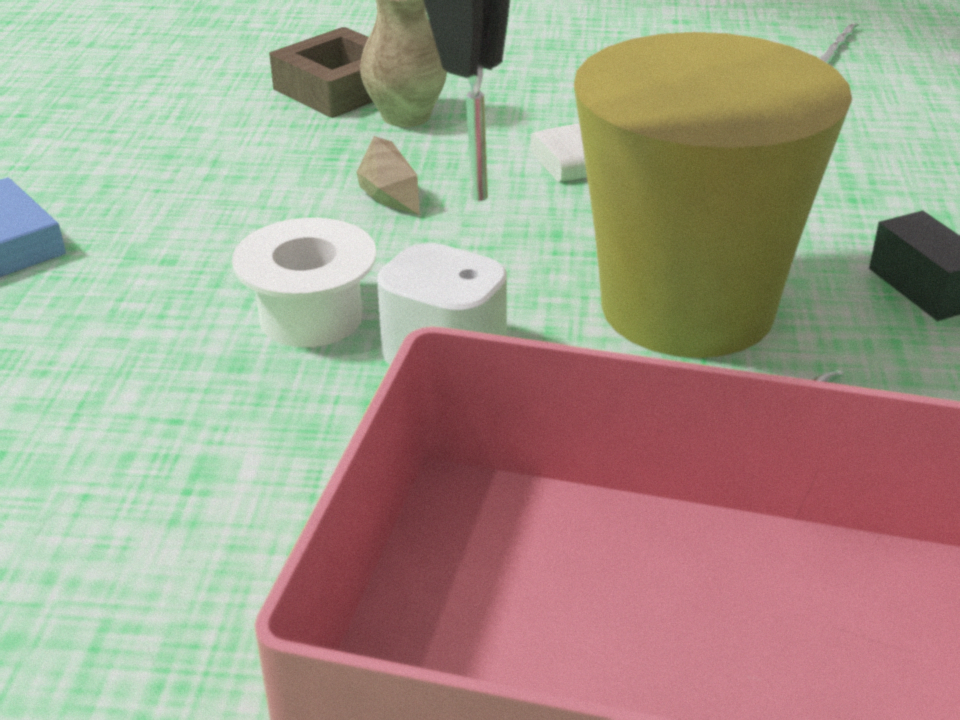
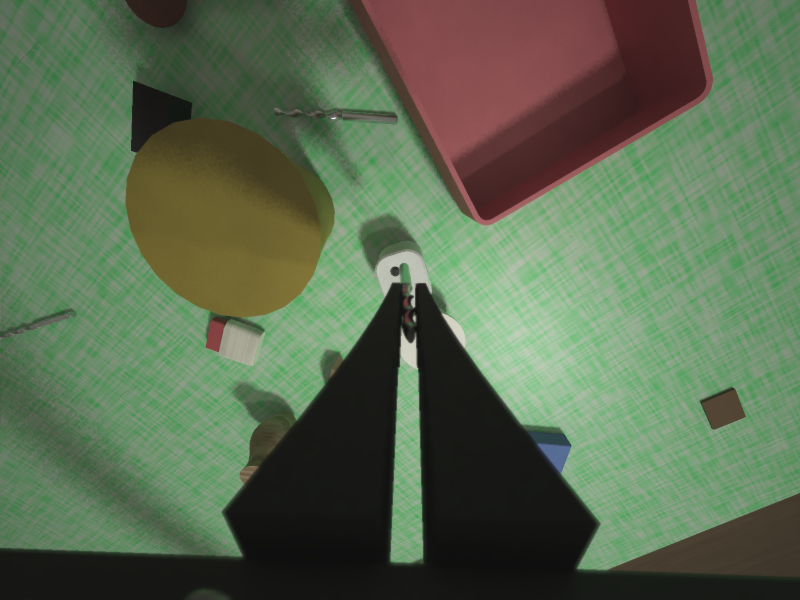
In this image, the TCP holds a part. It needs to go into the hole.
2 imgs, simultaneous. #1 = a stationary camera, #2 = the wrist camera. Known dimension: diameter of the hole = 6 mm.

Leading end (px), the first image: (479, 198)
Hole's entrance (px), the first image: (468, 274)
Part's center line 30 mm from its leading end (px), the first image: (475, 98)
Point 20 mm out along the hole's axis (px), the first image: (467, 215)
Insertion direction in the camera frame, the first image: [0.01, 0.81, 0.59]
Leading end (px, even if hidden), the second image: (404, 267)
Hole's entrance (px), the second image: (395, 271)
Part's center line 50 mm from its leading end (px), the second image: (408, 307)
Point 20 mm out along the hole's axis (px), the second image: (393, 281)
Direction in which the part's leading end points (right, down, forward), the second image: [-0.01, -0.36, 0.93]
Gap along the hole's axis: 32 mm
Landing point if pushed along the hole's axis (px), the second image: (404, 252)
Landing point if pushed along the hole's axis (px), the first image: (480, 296)

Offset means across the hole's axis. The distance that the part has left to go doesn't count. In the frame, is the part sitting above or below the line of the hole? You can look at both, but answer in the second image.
Above

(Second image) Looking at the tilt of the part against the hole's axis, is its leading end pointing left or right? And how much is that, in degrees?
Left, 2°

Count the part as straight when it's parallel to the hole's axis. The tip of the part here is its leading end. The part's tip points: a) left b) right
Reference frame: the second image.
a

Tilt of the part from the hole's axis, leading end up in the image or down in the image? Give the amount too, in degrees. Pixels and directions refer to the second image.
0°

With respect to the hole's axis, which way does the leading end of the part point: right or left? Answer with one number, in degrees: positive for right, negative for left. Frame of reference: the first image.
2

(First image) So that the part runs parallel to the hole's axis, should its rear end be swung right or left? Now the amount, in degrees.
Right, 2°
